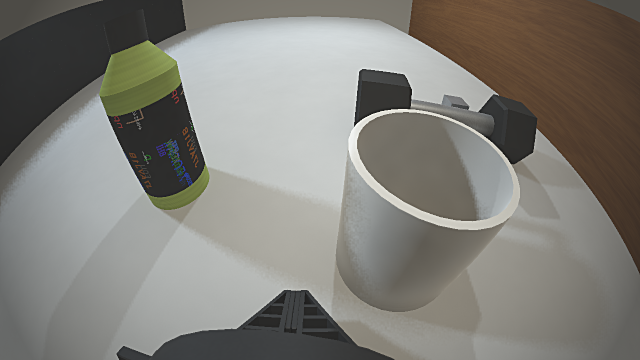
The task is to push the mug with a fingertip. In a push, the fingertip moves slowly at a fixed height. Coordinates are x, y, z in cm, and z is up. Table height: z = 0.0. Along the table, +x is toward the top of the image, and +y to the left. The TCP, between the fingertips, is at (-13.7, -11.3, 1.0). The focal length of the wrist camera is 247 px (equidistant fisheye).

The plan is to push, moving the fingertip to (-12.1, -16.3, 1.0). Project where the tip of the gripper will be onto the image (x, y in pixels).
(387, 274)

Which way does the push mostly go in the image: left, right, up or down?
right

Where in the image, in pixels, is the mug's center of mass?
(415, 216)

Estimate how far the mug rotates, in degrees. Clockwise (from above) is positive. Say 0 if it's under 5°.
-13
